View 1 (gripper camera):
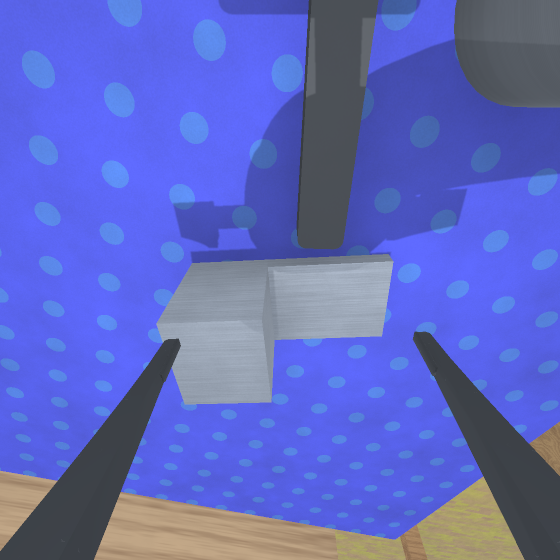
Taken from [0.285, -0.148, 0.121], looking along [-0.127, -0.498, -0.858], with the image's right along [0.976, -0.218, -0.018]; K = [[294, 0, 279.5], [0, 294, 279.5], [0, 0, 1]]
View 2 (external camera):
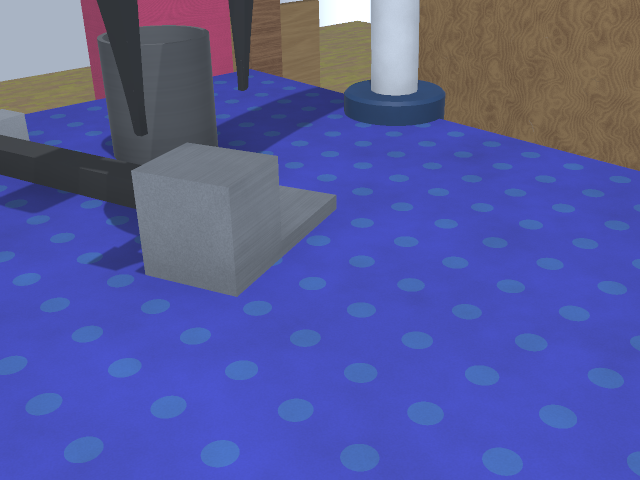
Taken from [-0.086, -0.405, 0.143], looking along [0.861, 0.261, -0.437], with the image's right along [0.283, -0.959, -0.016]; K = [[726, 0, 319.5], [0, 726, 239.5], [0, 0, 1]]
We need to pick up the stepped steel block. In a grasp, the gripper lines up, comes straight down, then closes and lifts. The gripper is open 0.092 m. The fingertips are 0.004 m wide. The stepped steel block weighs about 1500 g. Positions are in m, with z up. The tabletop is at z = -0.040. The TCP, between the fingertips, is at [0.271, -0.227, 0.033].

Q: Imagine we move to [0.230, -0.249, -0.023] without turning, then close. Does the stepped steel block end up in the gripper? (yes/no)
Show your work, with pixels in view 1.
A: Open fingertips: [160, 316] and [308, 312]
Their height above the table: 0.017 m
Way in: clear.
The fingers overlap it by 0.041 m from their tips.
Width at the pads: 0.047 m
Once gripped, the pads press on it head-on.
Weight: about 1500 g
Center of mass: [250, 321], 0.014 m horizontally from the middle of where it's gripped
The pads can hold that.
Answer: yes

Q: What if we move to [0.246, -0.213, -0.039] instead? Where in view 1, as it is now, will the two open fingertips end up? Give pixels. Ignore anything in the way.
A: [168, 248] and [322, 241]

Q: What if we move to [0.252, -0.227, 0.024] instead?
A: [144, 335] and [358, 328]

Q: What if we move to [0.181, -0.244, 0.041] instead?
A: [1, 412] and [204, 409]

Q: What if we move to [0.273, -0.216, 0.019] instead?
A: [182, 300] and [404, 293]

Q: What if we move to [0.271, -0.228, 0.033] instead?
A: [182, 345] and [413, 338]

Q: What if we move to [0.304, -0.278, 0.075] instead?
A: [286, 517] and [558, 517]

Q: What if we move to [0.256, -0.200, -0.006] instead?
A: [152, 249] and [347, 240]
